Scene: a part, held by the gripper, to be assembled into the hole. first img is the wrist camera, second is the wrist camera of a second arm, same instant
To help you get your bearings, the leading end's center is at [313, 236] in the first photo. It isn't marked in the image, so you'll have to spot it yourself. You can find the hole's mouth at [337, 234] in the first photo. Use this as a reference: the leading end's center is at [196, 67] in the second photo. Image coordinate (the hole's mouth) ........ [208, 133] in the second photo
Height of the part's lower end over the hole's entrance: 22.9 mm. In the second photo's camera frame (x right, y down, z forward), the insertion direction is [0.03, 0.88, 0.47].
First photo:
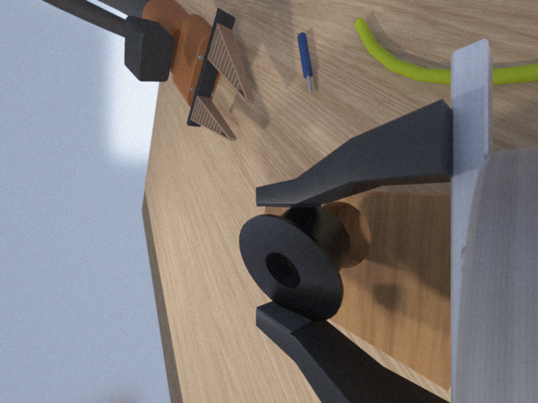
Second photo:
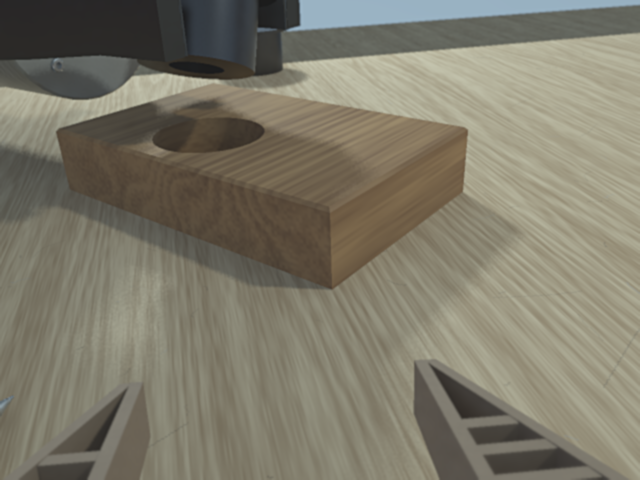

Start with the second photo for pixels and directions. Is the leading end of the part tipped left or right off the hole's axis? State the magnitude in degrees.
10.2° left

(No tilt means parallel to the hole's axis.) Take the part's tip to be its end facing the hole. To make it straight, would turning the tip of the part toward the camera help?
No

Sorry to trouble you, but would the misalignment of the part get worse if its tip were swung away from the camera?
No

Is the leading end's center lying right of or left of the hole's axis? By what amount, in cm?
0.1 cm left

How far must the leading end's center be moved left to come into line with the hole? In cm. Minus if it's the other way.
-0.1
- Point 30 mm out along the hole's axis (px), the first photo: [303, 240]
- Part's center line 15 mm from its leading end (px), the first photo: [298, 252]
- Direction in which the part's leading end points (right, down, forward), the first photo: [0.62, -0.40, 0.68]
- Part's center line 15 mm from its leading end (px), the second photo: [199, 21]
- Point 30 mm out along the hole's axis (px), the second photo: [198, 45]
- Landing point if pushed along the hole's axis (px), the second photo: [205, 134]
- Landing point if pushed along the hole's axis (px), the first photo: [338, 232]
